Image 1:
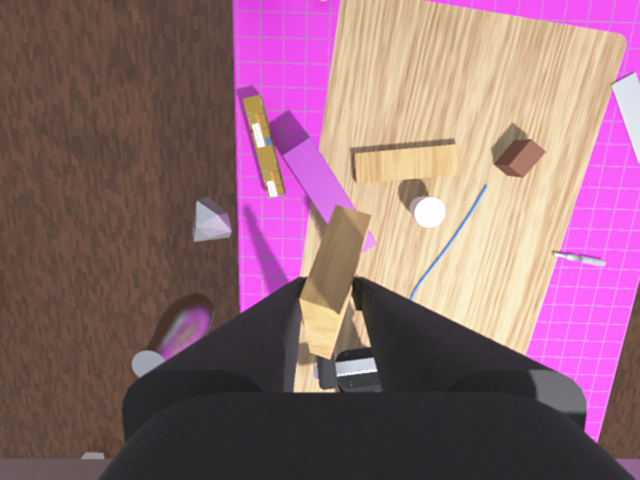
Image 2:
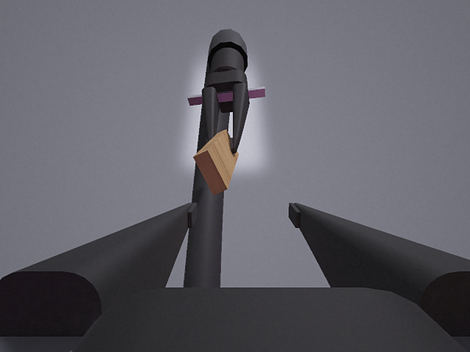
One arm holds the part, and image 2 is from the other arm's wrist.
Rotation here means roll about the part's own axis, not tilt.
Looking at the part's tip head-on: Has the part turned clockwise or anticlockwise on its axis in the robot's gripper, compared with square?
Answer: anticlockwise
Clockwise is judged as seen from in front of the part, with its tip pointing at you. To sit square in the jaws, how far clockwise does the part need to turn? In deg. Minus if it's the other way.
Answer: 19
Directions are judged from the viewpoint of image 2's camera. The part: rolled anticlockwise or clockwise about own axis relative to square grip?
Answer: anticlockwise
